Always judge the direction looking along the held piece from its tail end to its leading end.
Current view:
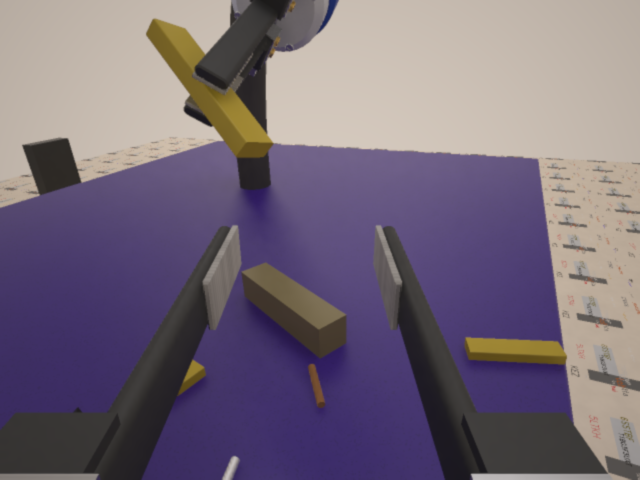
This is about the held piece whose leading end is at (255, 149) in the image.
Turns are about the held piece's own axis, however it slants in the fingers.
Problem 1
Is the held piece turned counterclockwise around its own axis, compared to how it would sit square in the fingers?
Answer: Yes
